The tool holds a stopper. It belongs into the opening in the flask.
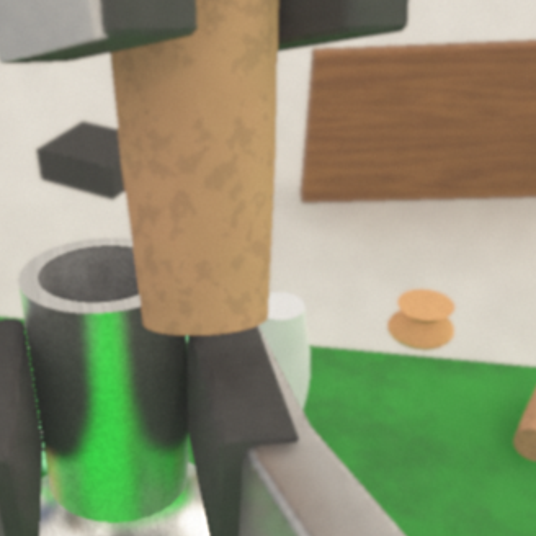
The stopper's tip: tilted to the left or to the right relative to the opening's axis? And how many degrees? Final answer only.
1° right
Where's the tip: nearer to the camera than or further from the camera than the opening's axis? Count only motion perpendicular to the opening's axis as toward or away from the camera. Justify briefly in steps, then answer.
Tip at (205,318), opening at (101,272)
Gap along the axis ≈ 2.2 mm
Pushed straight in, it lands at (205,334)
Its miss has a component of 67.1 px nearer to the camera
Scale that way ≈ 3.54 px/mm
Offset = 67.1 / 3.54 = 19.0 mm
Answer: Nearer
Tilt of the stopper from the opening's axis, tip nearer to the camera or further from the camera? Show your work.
If it were straight, the stopper would be seen about 61° from end-on
It's seen about 76° from end-on
Its tail end leans 76 - 61 = 15° further from the camera, so its tip points nearer to the camera
Answer: Nearer
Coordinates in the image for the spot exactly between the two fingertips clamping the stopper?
(201,47)
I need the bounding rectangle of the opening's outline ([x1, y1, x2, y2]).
[38, 245, 165, 302]
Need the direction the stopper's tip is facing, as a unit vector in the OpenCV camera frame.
[0.07, 0.93, 0.36]
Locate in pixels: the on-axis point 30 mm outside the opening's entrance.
(82,46)
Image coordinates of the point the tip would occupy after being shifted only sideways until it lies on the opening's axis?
(100,257)
